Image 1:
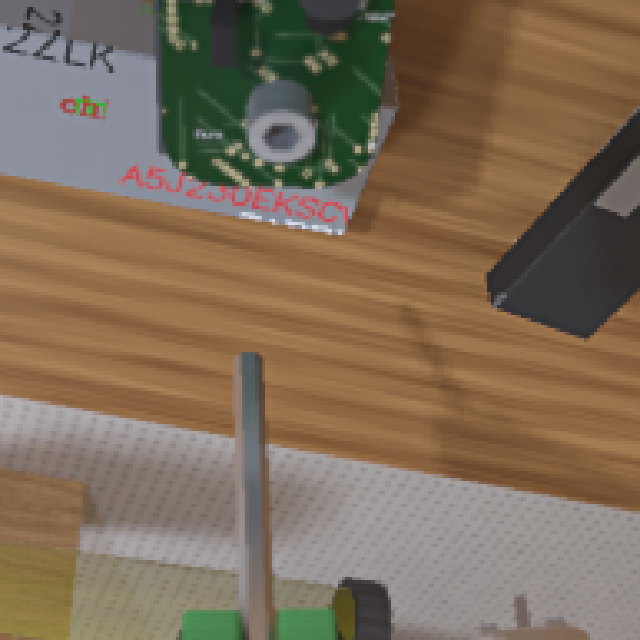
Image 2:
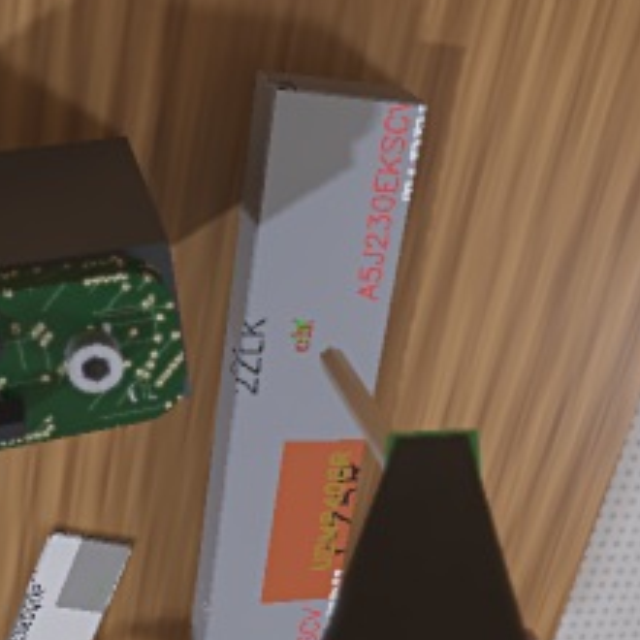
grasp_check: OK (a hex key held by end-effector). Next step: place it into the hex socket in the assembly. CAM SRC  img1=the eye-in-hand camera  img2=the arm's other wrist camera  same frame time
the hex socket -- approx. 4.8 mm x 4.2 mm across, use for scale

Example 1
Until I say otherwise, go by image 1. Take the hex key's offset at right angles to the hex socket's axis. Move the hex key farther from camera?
No
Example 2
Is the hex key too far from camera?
Yes
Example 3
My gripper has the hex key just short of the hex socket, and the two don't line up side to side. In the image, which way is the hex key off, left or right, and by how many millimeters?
Left, 5 mm
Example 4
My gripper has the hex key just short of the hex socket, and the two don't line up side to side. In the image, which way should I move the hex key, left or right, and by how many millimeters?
Right, 5 mm
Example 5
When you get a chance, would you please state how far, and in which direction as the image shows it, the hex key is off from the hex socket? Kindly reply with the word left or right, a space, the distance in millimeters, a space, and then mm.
left 5 mm
